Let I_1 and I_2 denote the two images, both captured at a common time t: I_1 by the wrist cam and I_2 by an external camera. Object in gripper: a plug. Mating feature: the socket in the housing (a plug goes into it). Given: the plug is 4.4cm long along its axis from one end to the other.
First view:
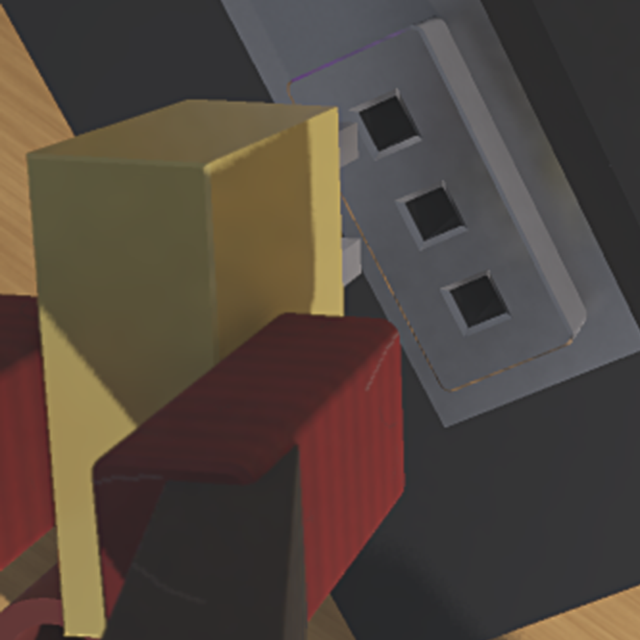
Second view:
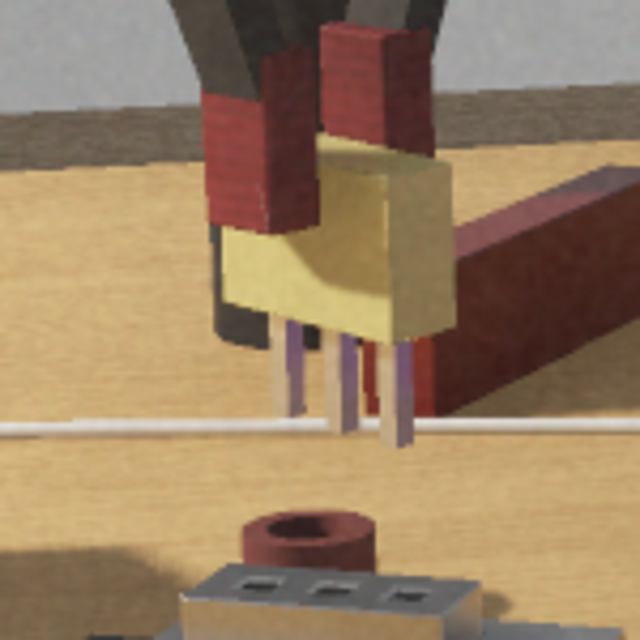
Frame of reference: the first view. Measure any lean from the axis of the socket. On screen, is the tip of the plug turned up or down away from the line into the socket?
down

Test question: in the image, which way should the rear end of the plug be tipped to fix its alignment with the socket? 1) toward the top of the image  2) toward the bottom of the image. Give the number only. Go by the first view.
2
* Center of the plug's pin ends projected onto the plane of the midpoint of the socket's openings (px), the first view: [422, 194]
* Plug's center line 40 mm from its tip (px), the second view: [334, 173]
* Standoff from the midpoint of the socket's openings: 25.5 mm

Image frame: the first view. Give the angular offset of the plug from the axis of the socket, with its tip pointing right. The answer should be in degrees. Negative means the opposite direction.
-1

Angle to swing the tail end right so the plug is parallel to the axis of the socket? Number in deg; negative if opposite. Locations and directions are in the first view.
-1
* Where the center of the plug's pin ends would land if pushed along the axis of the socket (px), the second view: [348, 589]
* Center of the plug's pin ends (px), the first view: [343, 254]

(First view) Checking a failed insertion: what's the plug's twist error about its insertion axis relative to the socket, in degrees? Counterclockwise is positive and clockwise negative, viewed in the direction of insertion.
-26°

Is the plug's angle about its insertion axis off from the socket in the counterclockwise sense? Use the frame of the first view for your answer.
No.
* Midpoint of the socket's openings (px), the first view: [431, 215]
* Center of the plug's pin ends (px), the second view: [342, 429]
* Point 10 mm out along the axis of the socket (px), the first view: [403, 238]

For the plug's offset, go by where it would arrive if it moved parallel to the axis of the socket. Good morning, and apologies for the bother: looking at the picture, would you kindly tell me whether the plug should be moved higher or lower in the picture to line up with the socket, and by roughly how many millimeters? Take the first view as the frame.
Lower, by 2.6 mm
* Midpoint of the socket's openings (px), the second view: [332, 588]
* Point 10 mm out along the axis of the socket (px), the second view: [329, 525]

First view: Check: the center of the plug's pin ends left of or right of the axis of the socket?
Left

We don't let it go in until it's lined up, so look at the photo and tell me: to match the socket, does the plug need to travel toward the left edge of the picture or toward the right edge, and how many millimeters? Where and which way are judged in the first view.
Toward the right edge, 0.9 mm

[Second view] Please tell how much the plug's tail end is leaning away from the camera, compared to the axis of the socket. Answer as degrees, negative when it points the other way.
-2

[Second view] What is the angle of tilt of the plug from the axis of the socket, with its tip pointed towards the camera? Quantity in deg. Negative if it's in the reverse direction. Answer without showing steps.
-2

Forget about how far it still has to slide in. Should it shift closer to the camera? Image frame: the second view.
No

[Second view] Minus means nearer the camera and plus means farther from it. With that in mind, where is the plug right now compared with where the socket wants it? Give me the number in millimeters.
-1.2 mm
